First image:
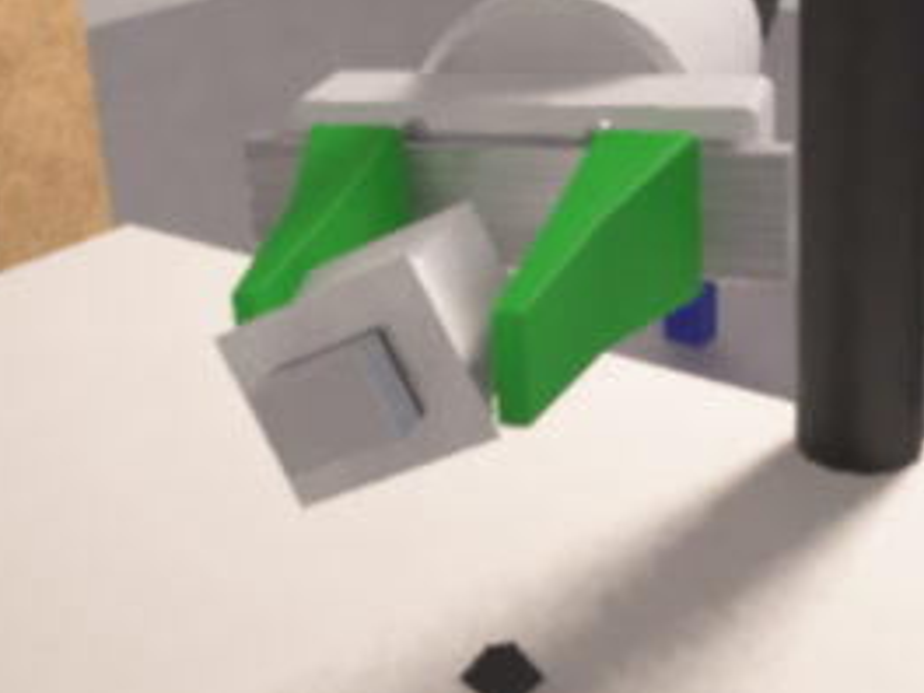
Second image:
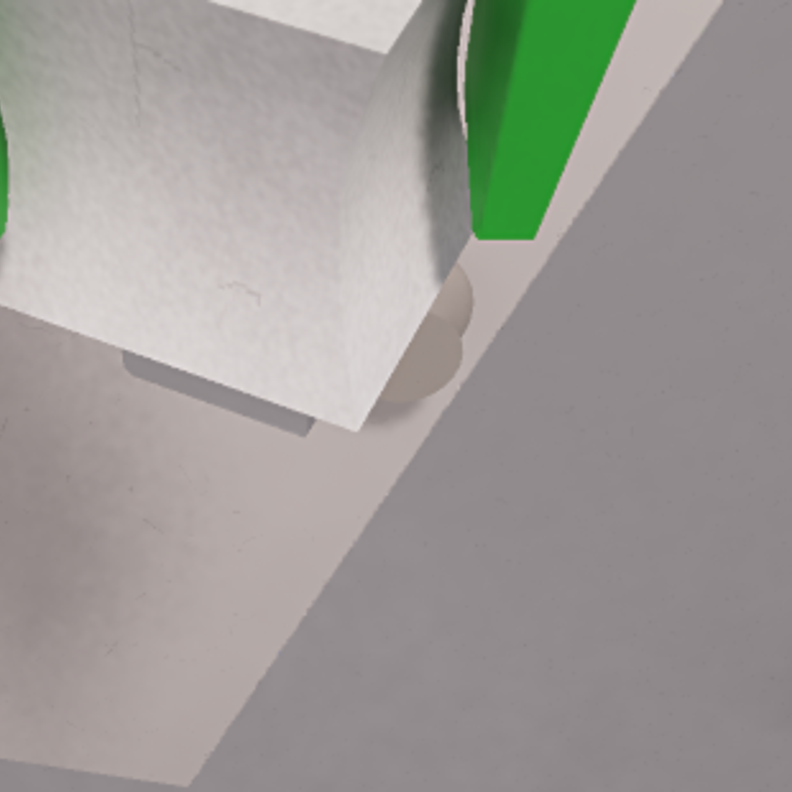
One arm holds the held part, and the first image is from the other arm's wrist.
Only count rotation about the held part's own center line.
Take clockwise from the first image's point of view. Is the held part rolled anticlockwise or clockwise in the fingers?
Anticlockwise
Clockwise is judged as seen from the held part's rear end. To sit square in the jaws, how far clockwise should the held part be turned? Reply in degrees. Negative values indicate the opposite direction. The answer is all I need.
-25
